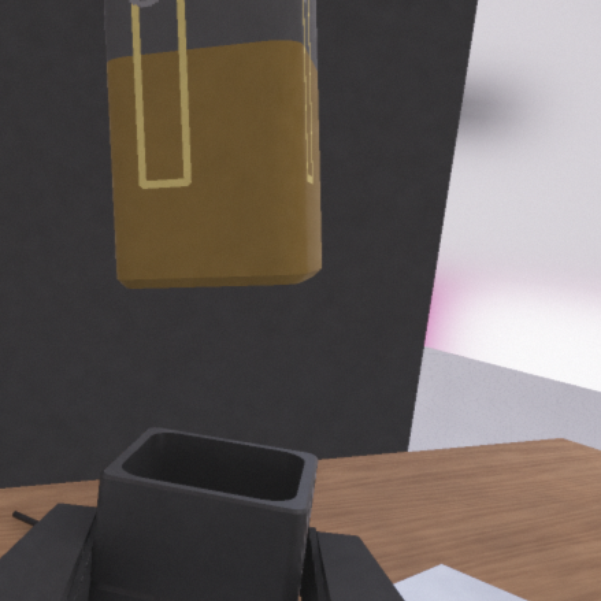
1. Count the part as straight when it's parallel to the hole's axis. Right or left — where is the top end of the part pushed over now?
It is pushed over to the left.

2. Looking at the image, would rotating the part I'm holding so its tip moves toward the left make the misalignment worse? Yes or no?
No

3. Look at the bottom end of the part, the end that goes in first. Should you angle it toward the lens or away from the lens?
away

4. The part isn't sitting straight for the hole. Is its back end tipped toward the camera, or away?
Away

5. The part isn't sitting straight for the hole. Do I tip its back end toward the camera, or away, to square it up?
Toward

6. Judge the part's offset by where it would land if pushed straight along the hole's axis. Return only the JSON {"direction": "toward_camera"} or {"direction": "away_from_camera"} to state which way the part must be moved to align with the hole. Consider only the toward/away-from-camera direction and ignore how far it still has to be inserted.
{"direction": "away_from_camera"}

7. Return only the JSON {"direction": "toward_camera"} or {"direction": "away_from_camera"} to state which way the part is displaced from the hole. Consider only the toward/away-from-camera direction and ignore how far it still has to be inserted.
{"direction": "toward_camera"}

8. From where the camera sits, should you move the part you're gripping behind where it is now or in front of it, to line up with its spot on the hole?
Behind

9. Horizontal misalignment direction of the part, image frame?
left

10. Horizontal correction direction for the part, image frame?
right

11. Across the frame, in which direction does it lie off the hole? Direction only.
left
